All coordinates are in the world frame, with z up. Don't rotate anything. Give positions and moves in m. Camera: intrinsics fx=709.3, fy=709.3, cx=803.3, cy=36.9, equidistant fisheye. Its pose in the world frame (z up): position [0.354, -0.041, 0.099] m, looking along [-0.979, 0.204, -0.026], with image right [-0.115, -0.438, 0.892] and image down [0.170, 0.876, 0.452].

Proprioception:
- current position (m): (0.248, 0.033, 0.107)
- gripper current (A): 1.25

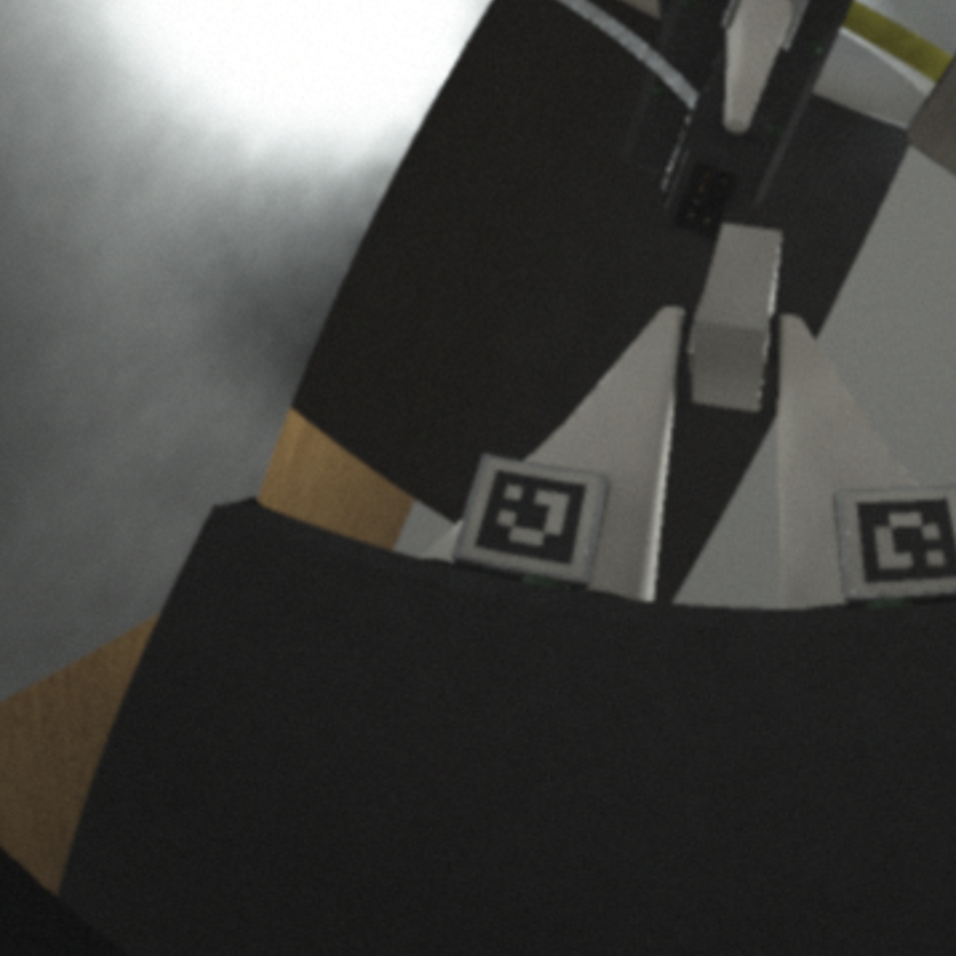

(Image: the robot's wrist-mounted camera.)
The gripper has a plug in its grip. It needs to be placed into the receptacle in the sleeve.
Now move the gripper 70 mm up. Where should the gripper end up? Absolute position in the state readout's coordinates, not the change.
(0.248, 0.033, 0.177)

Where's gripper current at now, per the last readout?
1.25 A
